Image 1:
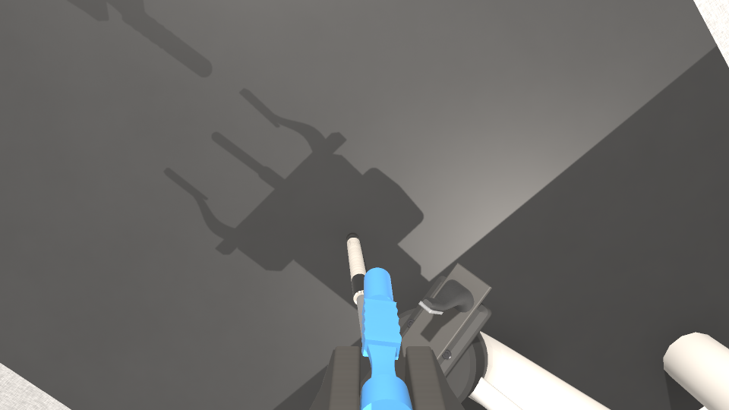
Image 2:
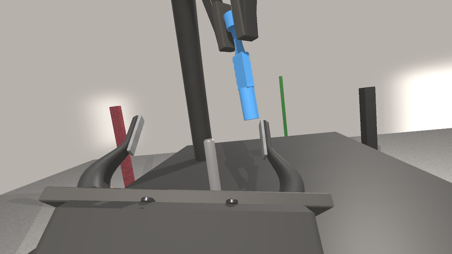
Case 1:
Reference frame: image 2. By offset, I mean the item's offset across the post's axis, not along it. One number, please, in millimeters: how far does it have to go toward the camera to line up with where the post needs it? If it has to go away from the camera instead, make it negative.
+22.8 mm

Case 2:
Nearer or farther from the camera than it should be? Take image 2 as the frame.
farther

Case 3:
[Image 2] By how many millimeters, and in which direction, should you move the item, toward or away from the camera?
22.8 mm toward the camera

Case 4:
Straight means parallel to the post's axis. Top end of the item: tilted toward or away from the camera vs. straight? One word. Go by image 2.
away

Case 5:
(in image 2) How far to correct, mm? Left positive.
30.6 mm

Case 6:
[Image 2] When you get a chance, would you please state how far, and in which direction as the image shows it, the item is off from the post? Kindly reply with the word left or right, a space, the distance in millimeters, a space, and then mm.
right 30.6 mm

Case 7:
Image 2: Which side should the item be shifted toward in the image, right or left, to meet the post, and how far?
Left, 30.6 mm

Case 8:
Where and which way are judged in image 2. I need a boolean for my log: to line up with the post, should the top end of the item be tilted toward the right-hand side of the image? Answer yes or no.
yes

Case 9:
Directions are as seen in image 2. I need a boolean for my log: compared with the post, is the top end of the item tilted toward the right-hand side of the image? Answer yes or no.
no
